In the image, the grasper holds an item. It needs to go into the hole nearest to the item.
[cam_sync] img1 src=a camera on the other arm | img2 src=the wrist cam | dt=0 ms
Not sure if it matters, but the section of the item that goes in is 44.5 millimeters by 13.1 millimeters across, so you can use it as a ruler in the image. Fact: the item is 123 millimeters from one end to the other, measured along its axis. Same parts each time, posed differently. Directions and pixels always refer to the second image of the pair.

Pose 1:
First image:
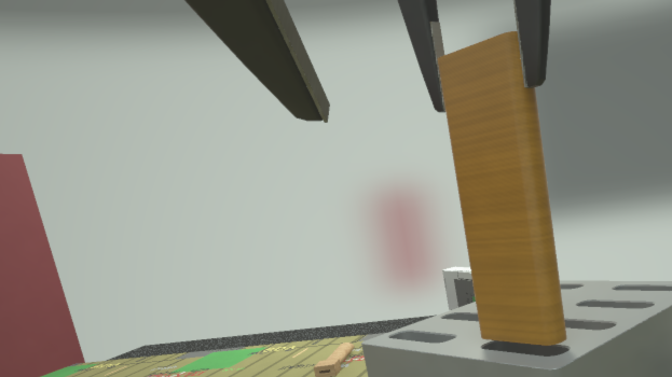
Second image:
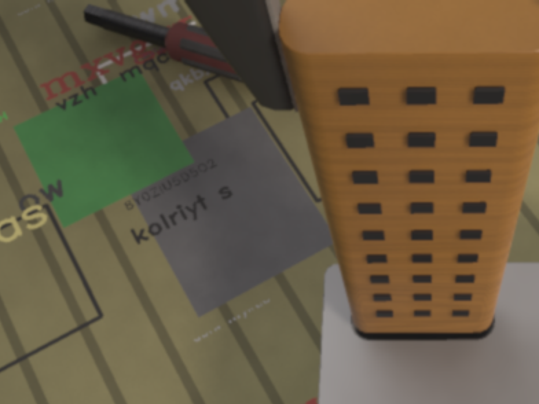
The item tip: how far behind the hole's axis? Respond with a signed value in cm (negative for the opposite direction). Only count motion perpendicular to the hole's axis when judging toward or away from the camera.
0.0
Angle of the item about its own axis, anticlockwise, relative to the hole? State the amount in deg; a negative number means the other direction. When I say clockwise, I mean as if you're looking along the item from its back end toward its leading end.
0
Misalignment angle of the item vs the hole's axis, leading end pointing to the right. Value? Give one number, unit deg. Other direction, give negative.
0
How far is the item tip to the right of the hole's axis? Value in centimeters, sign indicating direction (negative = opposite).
0.0

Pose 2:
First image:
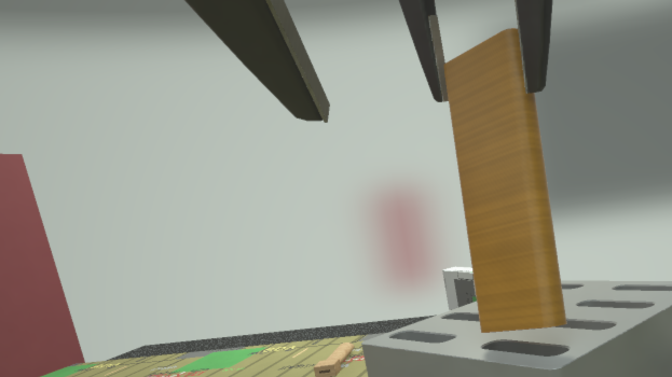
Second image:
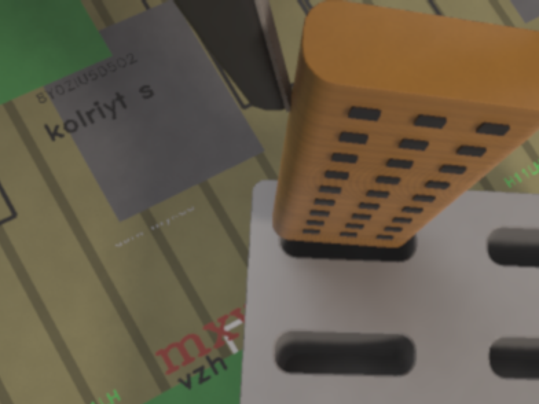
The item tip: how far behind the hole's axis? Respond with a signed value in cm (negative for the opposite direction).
0.2
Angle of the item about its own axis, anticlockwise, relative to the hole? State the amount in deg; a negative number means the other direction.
0
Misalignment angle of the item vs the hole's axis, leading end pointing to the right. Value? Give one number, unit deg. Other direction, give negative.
-7
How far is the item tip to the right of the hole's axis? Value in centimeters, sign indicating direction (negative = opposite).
-0.2

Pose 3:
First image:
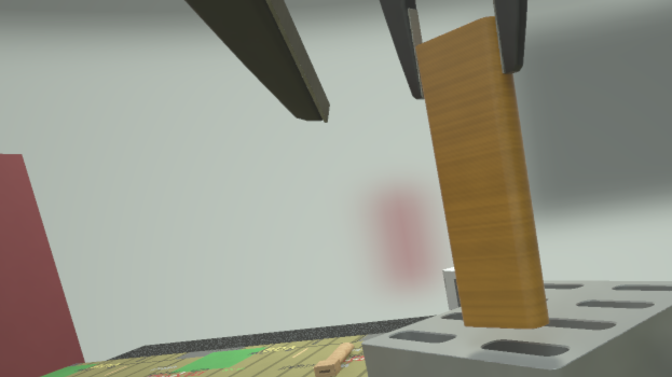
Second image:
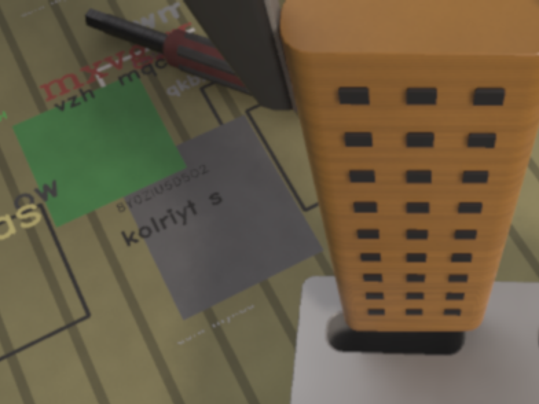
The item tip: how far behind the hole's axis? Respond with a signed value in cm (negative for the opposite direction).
0.3
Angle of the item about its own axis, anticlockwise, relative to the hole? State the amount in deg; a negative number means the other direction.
2
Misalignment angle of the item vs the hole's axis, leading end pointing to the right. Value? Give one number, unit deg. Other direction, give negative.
-1
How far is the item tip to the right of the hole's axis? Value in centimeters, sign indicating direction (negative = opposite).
0.6
